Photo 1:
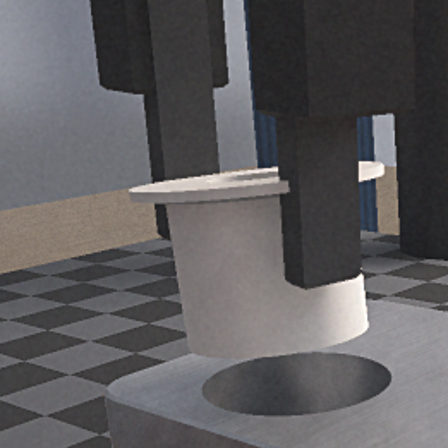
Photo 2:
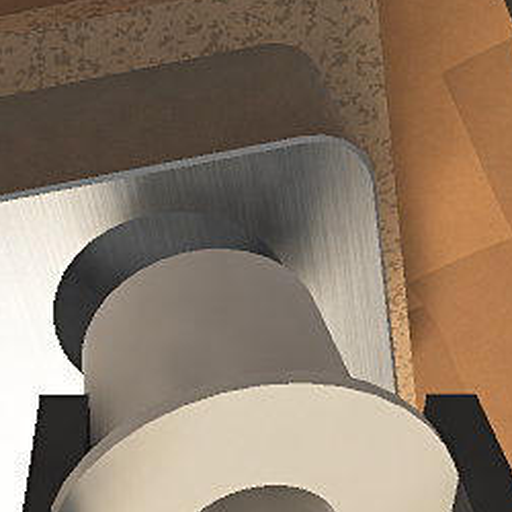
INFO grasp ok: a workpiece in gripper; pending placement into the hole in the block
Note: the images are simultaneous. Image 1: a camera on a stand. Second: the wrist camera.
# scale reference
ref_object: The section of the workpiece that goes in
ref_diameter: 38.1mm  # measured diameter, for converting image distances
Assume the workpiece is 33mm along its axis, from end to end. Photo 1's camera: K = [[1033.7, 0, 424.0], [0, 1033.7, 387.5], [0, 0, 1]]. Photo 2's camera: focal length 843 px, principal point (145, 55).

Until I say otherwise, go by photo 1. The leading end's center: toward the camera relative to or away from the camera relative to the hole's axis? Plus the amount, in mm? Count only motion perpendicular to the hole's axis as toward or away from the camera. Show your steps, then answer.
Photo 1: leading end at (279, 335), hole at (297, 381)
Photo 2: leading end at (203, 350), hole at (173, 314)
Let g be the gap along the axis, d the offset away from photo 1's camera, and s the offset to the right in photo 1
s ≈ -3.1 mm
In photo 1 it looks 10.1 mm out along the axis: 0.94 g + 0.33 d = 10.1
In photo 2 it looks 4.1 mm across the axis (right is positive): 0.79 d - 0.61 s = 4.1
Solving: g = 9.8 mm, d = 2.8 mm
=> Away, 2.8 mm

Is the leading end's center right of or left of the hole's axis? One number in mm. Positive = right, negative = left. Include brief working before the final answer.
Leading end at (279, 335), hole at (297, 381)
Gap along the axis ≈ 9.7 mm
Pushed straight in, it lands at (282, 378)
Its miss has a component of 14.4 px left
Scale that way ≈ 4.69 px/mm
Offset = 14.4 / 4.69 = 3.1 mm
=> -3.1

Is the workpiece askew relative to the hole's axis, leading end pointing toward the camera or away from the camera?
Toward

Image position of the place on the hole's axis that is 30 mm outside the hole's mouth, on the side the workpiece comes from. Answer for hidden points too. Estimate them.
(286, 242)

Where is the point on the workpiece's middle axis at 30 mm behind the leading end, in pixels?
(259, 193)

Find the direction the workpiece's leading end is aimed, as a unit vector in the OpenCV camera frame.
[0.09, 0.96, 0.27]

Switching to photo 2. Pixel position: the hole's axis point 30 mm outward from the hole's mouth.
(188, 465)

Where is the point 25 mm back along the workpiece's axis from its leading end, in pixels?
(240, 487)

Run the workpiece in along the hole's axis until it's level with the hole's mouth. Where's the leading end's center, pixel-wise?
(197, 308)
